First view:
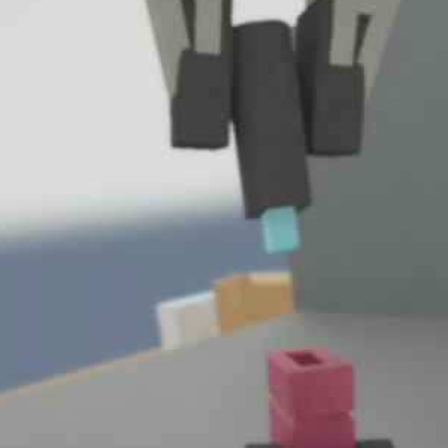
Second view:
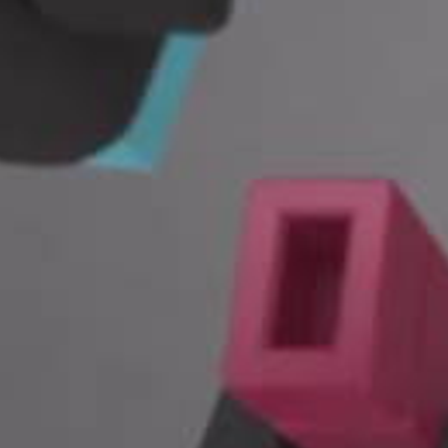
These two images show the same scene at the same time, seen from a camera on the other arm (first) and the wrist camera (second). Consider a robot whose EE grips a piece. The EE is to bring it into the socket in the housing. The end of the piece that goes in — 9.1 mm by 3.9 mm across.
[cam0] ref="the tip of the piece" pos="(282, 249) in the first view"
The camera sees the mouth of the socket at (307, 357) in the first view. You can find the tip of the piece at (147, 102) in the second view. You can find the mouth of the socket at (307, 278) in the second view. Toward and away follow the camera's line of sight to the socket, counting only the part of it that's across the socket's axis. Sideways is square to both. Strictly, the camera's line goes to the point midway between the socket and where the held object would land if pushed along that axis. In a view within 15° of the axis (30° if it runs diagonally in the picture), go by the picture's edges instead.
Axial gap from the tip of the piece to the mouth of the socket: 16.7 mm
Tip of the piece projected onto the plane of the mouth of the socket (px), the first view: (286, 355)
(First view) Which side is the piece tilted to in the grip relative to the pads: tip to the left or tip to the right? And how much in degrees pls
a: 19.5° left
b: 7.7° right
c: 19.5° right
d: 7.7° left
b
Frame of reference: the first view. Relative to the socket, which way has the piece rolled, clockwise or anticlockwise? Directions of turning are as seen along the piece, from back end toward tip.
Clockwise
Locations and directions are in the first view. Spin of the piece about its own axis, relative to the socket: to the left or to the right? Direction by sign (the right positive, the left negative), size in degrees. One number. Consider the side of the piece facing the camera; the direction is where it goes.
-6.8
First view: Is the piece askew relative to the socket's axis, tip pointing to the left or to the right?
Right
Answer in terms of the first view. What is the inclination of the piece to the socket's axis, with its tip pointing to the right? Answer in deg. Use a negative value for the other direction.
5.2
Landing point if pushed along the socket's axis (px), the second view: (275, 238)
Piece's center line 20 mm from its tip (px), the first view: (264, 117)
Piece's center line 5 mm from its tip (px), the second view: (94, 42)
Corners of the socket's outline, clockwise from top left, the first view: (286, 352), (311, 350), (329, 362), (302, 365)
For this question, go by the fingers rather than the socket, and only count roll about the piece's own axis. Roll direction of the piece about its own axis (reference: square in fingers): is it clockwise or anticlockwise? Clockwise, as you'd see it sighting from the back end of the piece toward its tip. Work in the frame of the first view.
Clockwise
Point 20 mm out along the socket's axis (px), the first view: (302, 227)
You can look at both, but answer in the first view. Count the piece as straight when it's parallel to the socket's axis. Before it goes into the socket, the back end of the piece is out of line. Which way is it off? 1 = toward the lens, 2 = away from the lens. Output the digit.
2
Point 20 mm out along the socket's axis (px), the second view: (155, 117)
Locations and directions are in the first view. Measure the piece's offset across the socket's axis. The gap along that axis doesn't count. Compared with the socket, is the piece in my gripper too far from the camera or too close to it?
It's too far from the camera.
